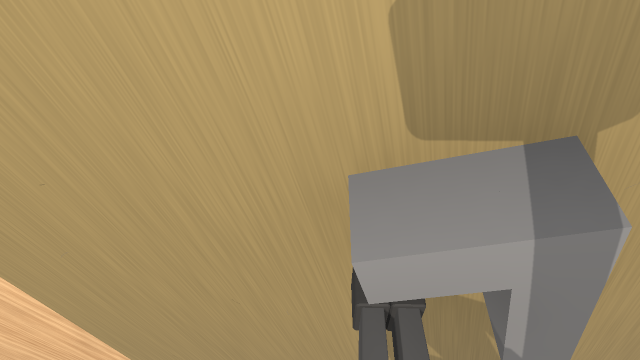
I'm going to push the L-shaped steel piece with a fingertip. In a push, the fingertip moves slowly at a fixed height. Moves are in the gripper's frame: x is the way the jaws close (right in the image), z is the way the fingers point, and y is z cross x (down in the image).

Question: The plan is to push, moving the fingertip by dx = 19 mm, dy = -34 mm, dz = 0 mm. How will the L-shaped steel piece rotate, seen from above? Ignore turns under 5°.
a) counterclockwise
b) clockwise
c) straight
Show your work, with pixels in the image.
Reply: The push goes from [383, 273] to [472, 206].
In the image, it goes mostly right.
The center of mass is at [501, 257]. Projected to the push's height, it's at [498, 246].
The push's line passes above the center of mass.
Pushing right, above the center of mass, turns it clockwise.
Answer: b

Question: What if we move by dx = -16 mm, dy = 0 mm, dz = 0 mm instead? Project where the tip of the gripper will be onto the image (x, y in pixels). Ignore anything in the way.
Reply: [334, 272]

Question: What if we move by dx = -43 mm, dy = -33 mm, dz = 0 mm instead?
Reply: [232, 207]

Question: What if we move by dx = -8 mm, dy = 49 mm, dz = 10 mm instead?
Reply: [351, 311]
